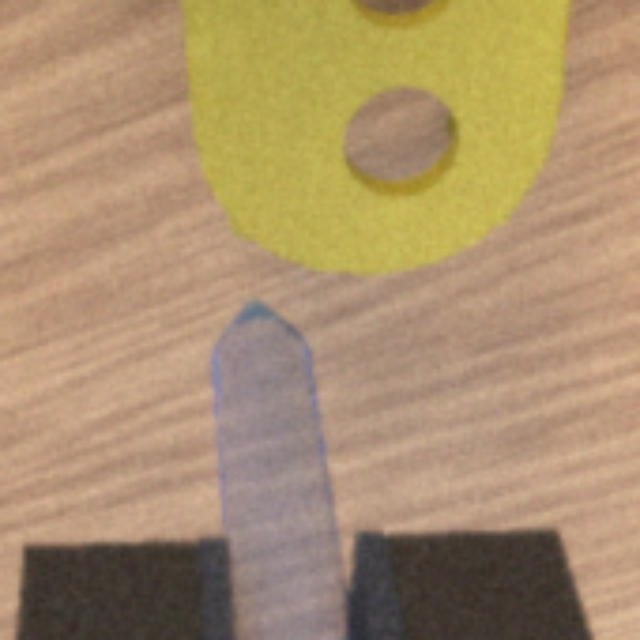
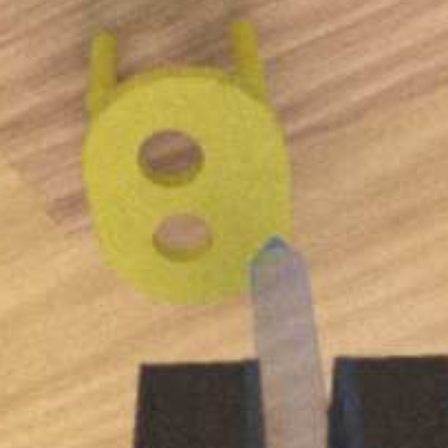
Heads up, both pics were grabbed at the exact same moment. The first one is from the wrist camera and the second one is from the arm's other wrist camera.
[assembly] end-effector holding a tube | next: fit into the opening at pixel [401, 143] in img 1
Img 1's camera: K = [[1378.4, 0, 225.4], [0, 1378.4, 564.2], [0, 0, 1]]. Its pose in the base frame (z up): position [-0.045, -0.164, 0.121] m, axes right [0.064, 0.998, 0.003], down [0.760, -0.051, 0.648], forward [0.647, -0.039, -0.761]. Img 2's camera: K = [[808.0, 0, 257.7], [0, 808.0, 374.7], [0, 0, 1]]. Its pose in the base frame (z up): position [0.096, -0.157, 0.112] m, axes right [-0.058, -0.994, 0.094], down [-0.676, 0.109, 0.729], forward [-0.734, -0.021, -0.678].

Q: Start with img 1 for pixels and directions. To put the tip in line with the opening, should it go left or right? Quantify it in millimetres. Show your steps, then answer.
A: Tip at (255, 310), opening at (401, 143)
Gap along the axis ≈ 29.2 mm
Pushed straight in, it lands at (249, 169)
Its miss has a component of 153.4 px left
Scale that way ≈ 9.6 px/mm
Offset = 153.4 / 9.6 = 16.0 mm
Final answer: right, 16.0 mm
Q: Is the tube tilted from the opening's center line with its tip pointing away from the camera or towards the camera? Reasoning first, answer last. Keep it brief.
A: If it were straight, the tube would be seen about 30° from end-on
It's seen about 33° from end-on
Its tail end leans 33 - 30 = 3° away from the camera, so its tip points towards the camera
Final answer: towards
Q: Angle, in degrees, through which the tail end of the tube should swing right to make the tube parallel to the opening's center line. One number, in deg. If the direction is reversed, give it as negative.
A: -2
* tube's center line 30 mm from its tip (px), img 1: (281, 536)
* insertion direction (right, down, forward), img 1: [0.00, -0.65, 0.76]
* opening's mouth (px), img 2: (170, 159)
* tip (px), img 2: (275, 241)
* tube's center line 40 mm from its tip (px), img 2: (296, 433)
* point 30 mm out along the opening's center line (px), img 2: (174, 265)
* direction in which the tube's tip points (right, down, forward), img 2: [-0.05, -0.69, 0.72]
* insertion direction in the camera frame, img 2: [-0.09, -0.73, 0.68]
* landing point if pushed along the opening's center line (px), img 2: (257, 141)
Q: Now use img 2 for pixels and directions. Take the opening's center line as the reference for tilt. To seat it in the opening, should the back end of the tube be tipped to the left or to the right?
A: right
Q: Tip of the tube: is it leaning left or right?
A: Right.
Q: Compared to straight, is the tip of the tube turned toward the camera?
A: No
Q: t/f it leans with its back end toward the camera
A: true
